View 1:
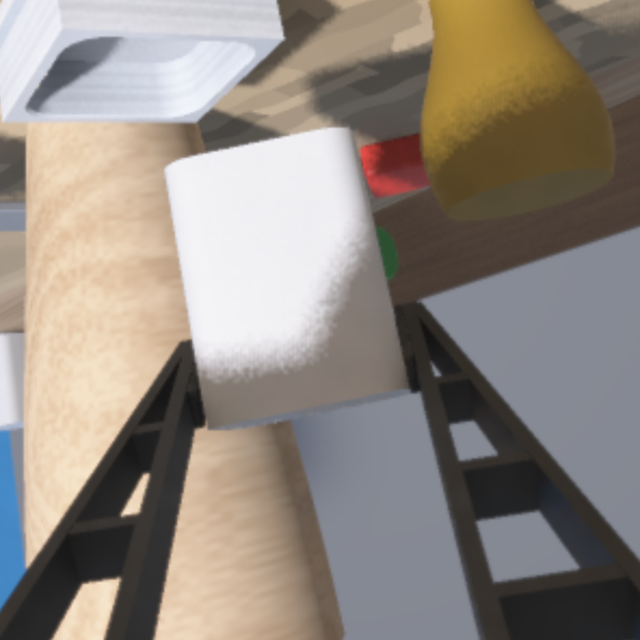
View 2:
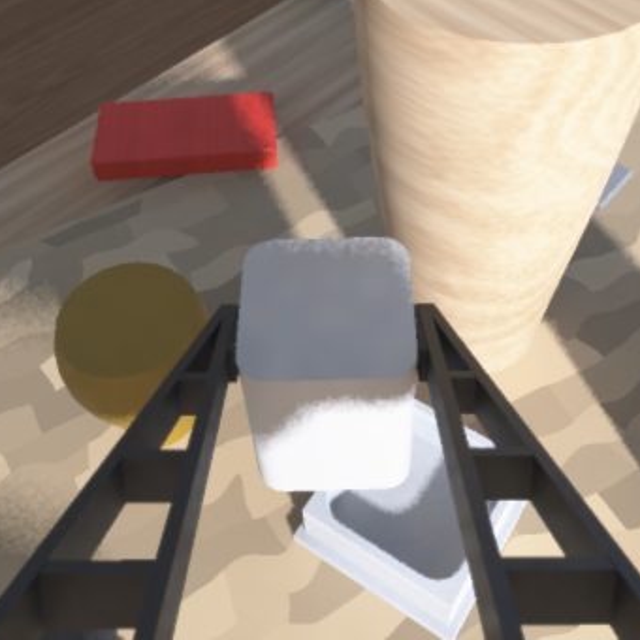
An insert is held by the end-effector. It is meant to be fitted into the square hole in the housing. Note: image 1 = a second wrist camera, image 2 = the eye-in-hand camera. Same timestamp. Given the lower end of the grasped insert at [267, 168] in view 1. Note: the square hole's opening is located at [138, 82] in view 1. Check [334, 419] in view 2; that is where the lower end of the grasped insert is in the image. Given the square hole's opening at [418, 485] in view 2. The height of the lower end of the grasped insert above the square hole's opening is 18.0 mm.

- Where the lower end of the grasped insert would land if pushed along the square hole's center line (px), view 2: [336, 458]
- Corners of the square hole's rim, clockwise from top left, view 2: [393, 398], [515, 465], [446, 589], [318, 506]

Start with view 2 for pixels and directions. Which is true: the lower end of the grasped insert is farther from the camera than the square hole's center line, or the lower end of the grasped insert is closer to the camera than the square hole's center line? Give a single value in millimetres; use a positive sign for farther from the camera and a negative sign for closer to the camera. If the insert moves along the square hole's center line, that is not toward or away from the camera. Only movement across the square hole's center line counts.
6.4

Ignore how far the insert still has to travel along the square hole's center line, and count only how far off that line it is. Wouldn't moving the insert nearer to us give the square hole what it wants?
Yes
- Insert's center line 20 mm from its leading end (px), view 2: [330, 370]
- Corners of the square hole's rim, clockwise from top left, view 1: [73, 36], [263, 45], [189, 117], [20, 117]
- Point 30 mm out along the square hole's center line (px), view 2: [423, 419]
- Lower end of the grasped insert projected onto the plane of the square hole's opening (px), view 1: [249, 74]
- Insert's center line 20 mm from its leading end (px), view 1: [288, 279]

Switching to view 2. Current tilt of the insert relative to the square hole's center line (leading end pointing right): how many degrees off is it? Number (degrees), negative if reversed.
0
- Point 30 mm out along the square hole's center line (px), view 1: [165, 248]
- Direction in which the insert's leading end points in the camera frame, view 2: [0.03, 0.69, 0.72]

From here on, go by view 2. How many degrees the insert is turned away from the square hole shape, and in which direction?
34° counterclockwise

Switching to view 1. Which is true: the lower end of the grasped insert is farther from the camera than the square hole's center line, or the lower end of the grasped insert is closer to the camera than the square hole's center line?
Farther

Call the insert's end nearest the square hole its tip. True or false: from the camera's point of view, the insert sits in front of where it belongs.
False
